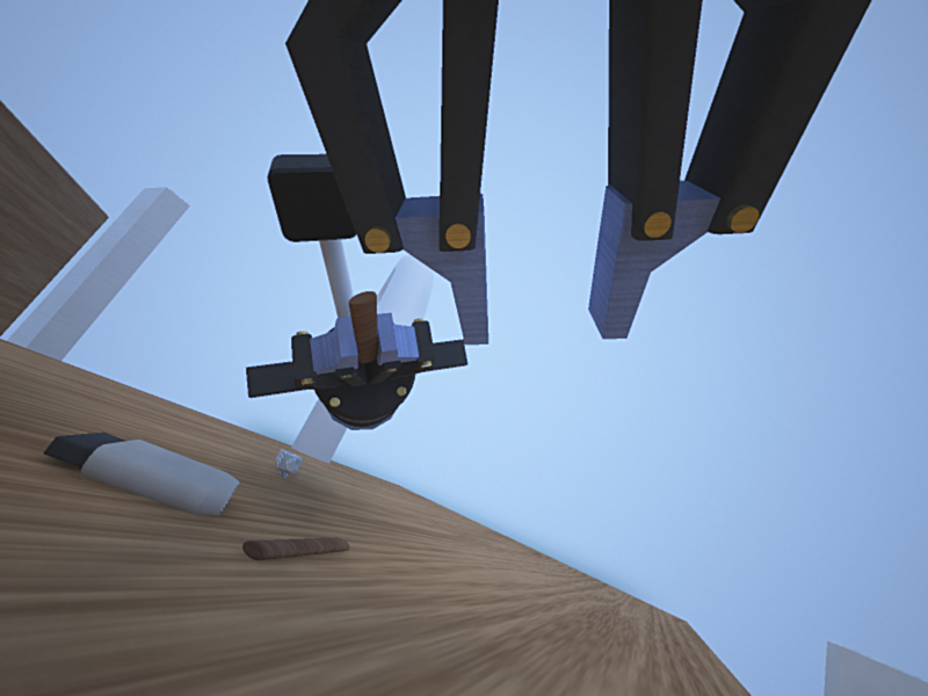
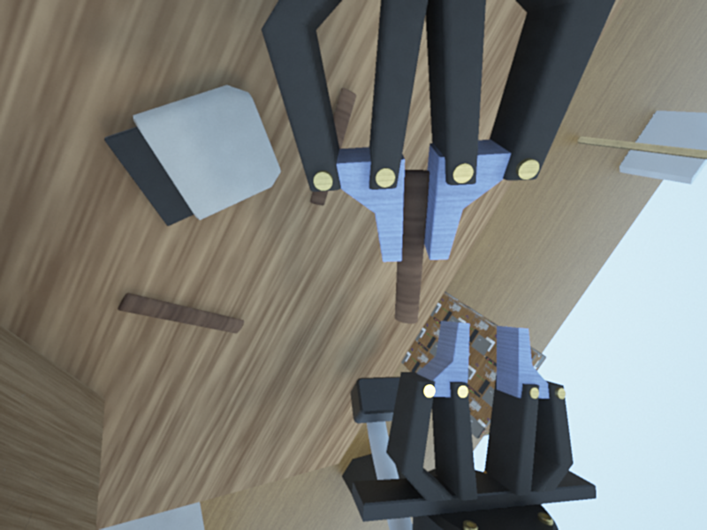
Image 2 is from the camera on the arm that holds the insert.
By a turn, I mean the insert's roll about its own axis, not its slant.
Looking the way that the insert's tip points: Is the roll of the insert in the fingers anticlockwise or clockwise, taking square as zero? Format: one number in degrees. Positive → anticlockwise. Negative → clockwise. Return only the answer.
-17
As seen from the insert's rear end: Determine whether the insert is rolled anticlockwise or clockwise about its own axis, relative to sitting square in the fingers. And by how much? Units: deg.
17 degrees clockwise
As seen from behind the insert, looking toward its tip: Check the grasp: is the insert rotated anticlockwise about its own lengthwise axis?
no
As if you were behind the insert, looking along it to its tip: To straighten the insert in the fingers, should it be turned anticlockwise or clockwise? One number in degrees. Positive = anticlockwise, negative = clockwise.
17
